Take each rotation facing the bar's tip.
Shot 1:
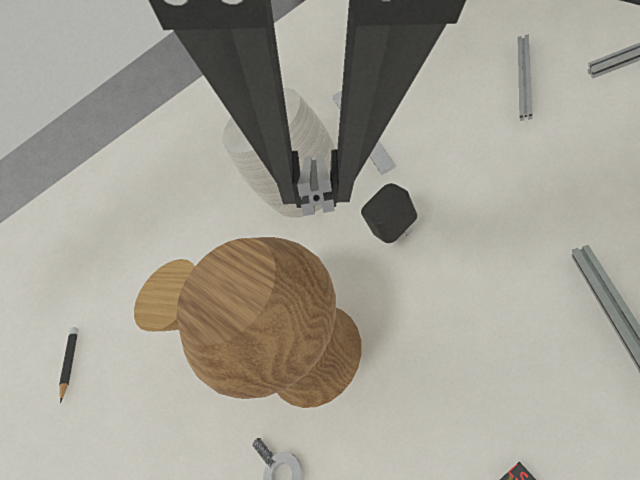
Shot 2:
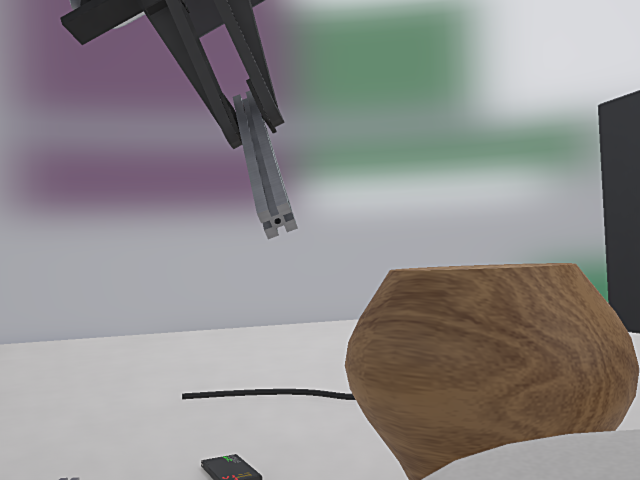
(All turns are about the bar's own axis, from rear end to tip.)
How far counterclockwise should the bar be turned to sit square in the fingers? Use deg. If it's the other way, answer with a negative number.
8

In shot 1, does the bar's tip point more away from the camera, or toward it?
Away
